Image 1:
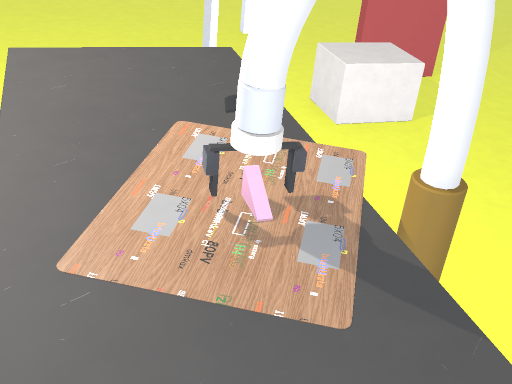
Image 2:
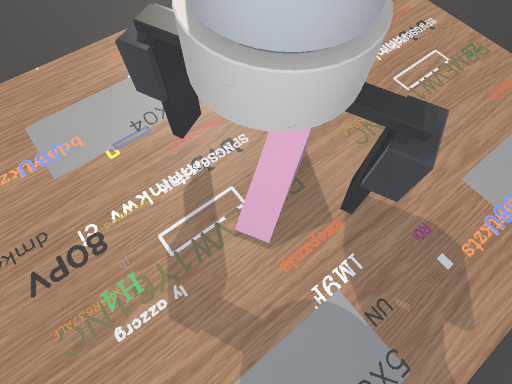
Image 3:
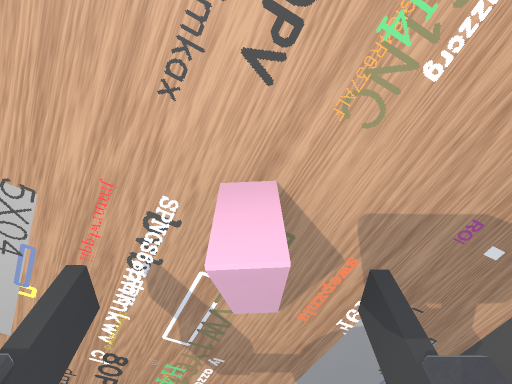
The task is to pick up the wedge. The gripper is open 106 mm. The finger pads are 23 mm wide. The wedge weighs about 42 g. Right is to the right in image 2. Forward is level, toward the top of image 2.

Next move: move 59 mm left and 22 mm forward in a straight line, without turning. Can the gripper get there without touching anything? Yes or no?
No
